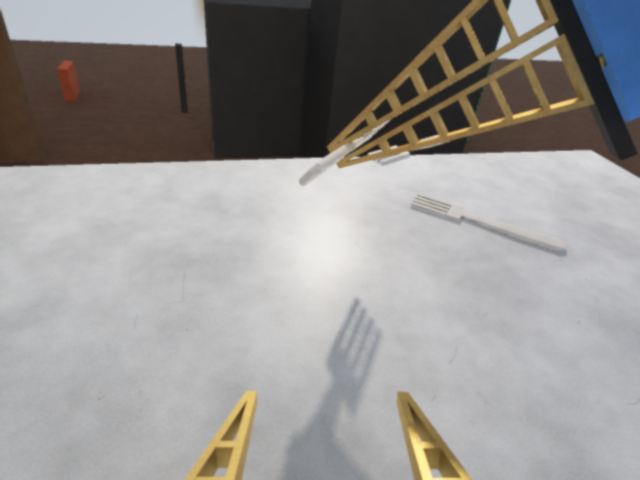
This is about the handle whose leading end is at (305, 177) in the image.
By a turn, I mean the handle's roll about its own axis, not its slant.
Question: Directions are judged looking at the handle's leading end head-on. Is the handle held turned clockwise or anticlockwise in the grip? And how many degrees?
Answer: 11° anticlockwise
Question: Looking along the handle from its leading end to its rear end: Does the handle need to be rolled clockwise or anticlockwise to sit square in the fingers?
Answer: clockwise
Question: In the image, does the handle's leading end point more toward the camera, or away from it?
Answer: toward
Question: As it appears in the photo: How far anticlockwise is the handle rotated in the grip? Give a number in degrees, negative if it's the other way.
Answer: 11
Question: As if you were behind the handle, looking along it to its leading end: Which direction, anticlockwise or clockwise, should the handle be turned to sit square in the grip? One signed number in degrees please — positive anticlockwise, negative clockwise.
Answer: 11
